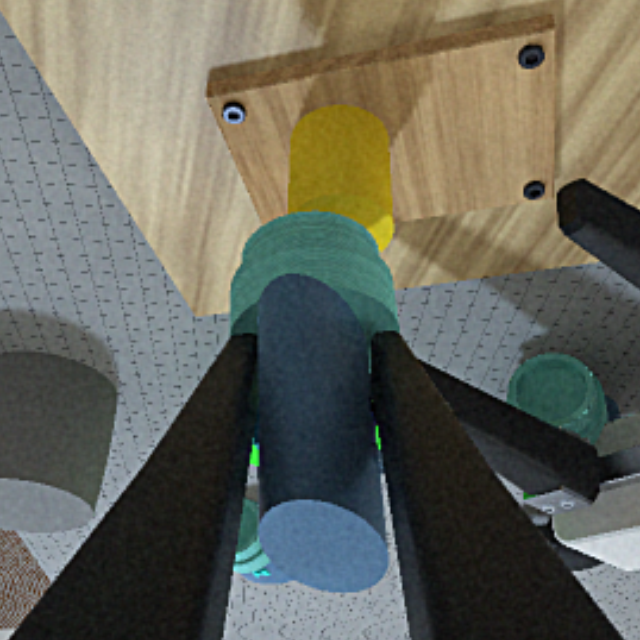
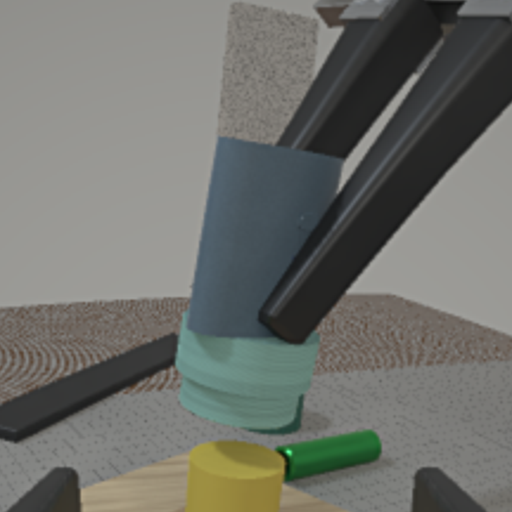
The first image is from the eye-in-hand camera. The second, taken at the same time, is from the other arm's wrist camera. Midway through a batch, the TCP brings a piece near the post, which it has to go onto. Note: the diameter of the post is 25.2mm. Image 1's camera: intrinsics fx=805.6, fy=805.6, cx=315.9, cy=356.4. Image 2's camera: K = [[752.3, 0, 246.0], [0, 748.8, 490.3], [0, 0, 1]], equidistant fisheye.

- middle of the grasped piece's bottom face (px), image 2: (237, 406)
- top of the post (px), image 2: (237, 458)
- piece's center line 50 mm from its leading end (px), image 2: (271, 220)
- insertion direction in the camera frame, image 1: [0.01, -0.85, 0.53]

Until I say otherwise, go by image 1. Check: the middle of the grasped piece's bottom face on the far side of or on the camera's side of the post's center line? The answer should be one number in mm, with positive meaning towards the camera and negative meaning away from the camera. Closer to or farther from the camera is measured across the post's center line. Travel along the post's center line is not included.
4

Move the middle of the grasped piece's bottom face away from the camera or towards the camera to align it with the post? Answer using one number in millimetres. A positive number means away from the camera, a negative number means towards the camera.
4
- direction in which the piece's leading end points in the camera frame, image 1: [-0.05, -0.81, 0.58]
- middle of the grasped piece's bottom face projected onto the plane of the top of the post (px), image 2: (233, 447)
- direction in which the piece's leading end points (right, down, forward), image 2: [-0.17, 0.88, 0.44]
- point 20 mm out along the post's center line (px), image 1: (340, 299)

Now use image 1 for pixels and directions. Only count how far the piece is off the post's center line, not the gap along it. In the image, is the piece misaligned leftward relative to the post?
Yes
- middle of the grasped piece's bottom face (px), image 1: (310, 260)
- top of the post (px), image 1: (340, 231)

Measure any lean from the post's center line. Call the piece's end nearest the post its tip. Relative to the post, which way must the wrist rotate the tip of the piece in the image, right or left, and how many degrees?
Right, 3 degrees
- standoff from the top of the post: 12 mm
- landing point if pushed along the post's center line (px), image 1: (311, 220)

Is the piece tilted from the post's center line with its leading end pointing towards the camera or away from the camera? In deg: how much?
away, 3°
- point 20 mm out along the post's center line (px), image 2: (244, 385)
